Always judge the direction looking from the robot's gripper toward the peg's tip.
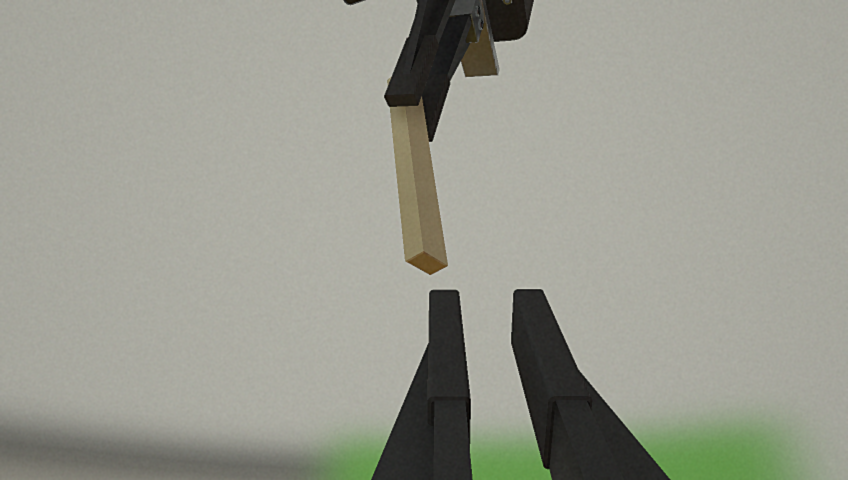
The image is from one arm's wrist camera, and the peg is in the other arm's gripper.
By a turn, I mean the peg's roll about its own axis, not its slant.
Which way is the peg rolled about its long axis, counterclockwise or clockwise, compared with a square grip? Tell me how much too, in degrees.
23 deg clockwise
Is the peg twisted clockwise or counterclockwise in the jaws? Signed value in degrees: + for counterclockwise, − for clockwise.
-23
